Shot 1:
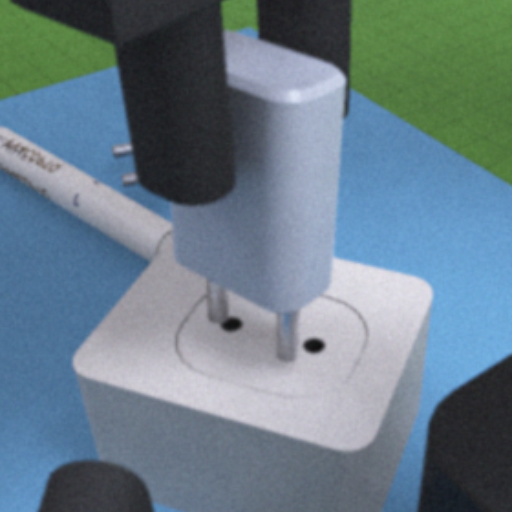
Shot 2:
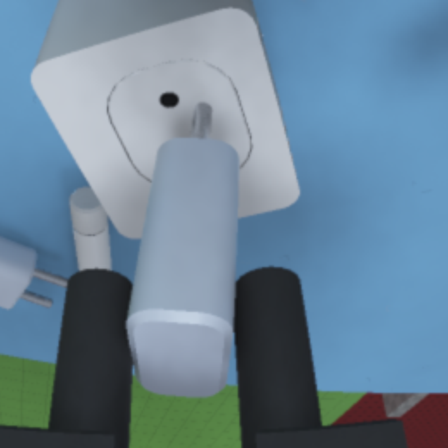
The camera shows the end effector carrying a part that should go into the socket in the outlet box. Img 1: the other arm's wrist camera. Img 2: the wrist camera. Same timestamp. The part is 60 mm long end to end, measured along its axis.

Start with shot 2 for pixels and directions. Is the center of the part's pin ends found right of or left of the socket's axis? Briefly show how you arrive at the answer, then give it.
Tip at (202, 139), socket at (181, 129)
Gap along the axis ≈ 2.4 mm
Pushed straight in, it lands at (202, 133)
Its miss has a component of 20.6 px right
Scale that way ≈ 4.07 px/mm
Offset = 20.6 / 4.07 = 5.1 mm
=> right
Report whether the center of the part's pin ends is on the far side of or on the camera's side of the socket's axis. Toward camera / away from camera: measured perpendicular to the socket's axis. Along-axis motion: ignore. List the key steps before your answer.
Shot 2: tip at (202, 139), socket at (181, 129)
Shot 1: tip at (251, 337), socket at (272, 334)
Let g be the gap along the axis, d the offset away from shot 2's camera, and s the offset to the right in shot 2
s ≈ 5.1 mm
In shot 2 it looks 2.4 mm out along the axis: 0.64 g + 0.77 d - 0.02 s = 2.4
In shot 1 it looks -4.3 mm across the axis (right is positive): -0.76 d - 0.65 s = -4.3
Solving: g = 2.4 mm, d = 1.3 mm
=> far side
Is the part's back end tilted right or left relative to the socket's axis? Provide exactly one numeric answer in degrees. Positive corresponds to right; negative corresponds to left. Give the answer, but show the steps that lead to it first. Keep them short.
Tip at (202, 139)
50 mm back along its center line: (184, 317)
If it were straight, that would be at (210, 316)
The difference has a component of 26.5 px left
At about 5.42 px/mm, that's 26.5 / 5.42 = 4.9 mm
Its back end leans asin(4.9 / 50) = 6° that way, so its tip points right
=> -6
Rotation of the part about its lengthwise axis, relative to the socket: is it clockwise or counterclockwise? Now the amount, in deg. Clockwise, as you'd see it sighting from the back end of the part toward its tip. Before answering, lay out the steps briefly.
Across its tip, its midline runs from (194, 138) to (211, 139)
Matched to the socket, that would run from (194, 140) to (210, 137)
So it's rolled about 17° clockwise
=> clockwise, 17°
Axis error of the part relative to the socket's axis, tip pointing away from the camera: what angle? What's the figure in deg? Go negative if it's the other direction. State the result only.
-1
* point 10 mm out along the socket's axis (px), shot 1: (270, 299)
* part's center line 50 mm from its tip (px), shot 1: (252, 113)
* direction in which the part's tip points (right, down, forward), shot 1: [-0.07, 0.81, 0.59]
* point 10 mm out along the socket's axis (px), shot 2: (181, 157)
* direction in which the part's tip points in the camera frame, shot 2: [0.09, -0.68, 0.73]
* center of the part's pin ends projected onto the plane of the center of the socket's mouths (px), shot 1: (252, 345)
